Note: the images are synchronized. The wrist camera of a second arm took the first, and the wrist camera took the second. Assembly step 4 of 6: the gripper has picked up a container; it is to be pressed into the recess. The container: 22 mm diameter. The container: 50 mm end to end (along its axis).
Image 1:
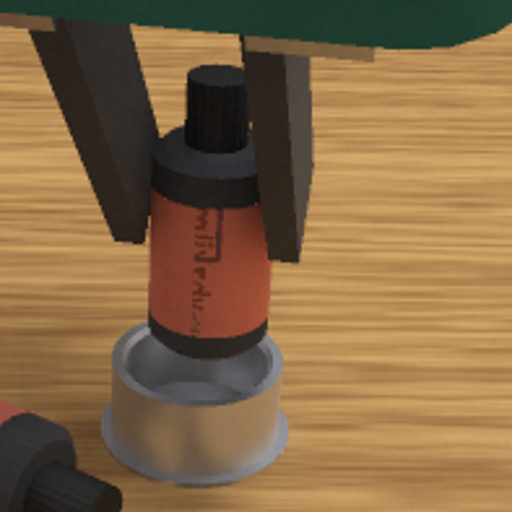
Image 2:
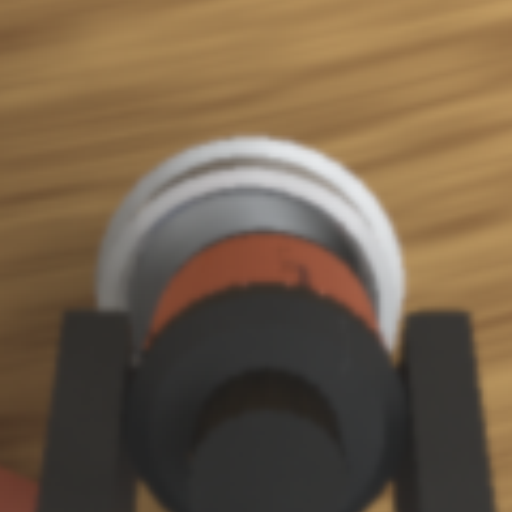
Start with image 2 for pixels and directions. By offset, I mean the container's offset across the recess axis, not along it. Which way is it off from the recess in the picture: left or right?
Right
